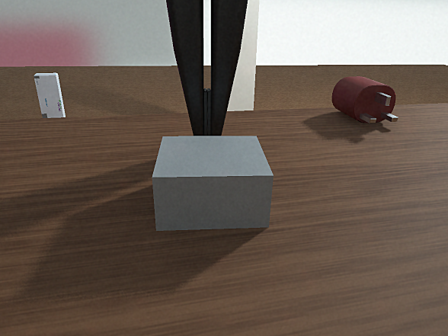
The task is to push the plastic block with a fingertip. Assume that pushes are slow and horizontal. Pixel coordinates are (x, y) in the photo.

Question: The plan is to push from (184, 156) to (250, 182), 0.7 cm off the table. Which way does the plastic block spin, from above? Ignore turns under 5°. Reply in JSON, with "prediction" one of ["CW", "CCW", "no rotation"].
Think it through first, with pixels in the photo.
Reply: In the photo, it goes mostly right.
The center of mass is at (211, 178). Projected to the push's height, it's at (211, 189).
The push's line passes above the center of mass.
Pushing right, above the center of mass, turns it clockwise.
Answer: {"prediction": "CW"}
